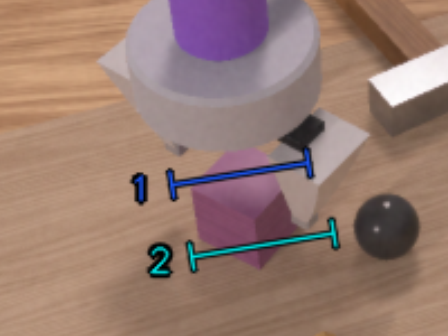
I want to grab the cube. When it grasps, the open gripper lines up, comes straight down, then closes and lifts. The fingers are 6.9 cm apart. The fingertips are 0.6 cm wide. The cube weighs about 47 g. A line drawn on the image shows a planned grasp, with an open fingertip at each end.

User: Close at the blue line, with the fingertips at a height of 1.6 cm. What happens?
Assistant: It slips out as the fingers close.
